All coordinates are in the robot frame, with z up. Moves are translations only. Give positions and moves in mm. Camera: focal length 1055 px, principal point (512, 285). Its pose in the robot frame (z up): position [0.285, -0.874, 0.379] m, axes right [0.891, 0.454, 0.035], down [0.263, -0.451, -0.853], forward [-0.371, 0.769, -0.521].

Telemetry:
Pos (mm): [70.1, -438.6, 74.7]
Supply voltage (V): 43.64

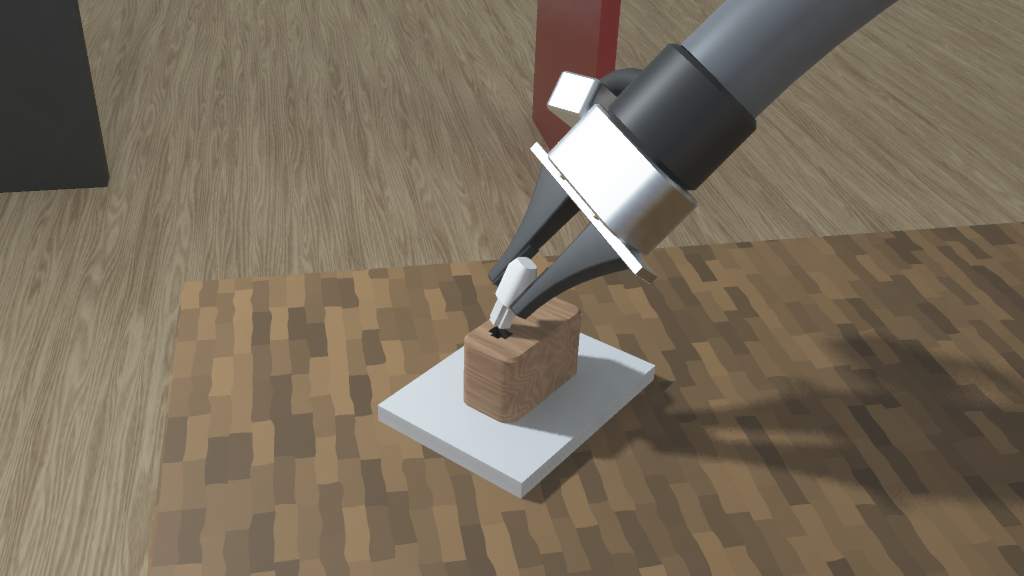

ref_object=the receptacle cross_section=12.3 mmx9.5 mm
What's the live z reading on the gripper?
74.7 mm

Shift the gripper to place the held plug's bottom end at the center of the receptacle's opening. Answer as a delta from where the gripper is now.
[2.5, -3.1, -4.0]

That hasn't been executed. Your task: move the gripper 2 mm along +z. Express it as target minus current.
[0.0, 0.0, 2.0]
